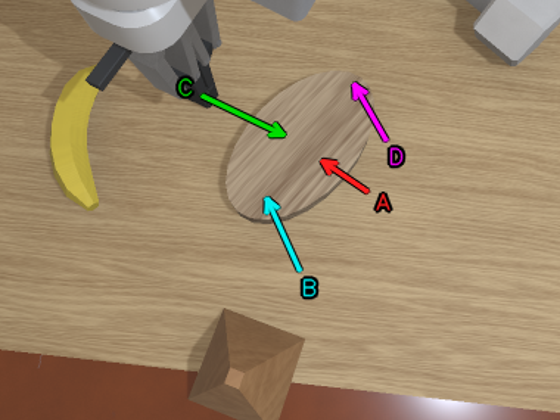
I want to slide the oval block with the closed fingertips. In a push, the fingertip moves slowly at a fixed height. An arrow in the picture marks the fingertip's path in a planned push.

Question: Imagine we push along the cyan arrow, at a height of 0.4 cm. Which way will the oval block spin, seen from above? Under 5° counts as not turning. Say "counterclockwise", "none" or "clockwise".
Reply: clockwise
